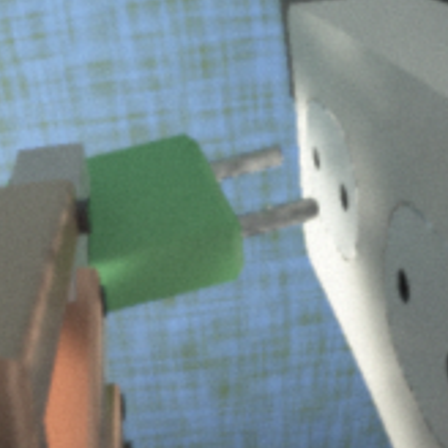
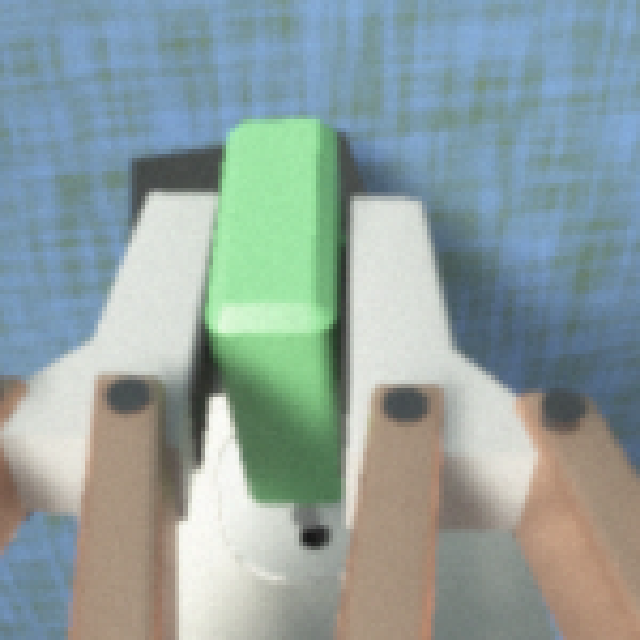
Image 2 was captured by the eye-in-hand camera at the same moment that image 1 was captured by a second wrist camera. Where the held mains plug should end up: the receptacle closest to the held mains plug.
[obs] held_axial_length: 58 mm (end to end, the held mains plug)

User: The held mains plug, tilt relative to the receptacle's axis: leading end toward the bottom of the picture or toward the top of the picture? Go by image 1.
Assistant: Up

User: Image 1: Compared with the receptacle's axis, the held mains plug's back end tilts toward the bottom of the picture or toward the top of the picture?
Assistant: Down

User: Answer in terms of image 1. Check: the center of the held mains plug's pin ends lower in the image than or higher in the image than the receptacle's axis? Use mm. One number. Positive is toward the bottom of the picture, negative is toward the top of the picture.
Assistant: -0.5

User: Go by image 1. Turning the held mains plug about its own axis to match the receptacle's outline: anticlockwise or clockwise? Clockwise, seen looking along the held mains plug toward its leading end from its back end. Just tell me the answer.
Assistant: Anticlockwise

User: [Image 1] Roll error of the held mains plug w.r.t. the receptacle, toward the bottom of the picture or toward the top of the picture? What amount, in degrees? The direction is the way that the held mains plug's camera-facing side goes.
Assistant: Down, 11 degrees

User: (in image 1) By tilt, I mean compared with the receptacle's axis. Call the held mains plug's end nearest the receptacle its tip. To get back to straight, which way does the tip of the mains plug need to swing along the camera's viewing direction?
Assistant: Toward the camera

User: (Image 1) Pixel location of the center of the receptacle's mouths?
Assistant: [329, 176]

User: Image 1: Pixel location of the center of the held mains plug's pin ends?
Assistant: [297, 179]

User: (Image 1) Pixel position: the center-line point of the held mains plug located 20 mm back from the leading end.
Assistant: [200, 203]

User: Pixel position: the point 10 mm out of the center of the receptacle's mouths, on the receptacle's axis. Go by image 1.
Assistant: [280, 184]

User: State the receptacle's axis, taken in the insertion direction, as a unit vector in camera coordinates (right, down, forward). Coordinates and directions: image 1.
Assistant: [0.97, -0.16, -0.16]

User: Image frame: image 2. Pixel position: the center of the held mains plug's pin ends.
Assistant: [308, 466]

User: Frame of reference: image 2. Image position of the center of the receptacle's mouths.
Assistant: [305, 489]

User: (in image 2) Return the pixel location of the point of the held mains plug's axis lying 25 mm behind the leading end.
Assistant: [296, 373]

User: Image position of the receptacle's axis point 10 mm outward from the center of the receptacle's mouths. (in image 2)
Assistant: [302, 451]

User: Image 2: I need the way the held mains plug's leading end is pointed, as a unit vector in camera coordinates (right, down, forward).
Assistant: [0.08, 0.67, 0.73]

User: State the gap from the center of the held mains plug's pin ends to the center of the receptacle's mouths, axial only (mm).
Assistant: 6.6 mm

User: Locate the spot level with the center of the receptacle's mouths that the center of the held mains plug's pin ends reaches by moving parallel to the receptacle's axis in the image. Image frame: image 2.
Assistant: [310, 491]

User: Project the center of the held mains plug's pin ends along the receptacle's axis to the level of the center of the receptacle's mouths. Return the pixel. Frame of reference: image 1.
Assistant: [329, 174]

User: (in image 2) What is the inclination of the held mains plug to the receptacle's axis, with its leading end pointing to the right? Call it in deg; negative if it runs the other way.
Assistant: 1
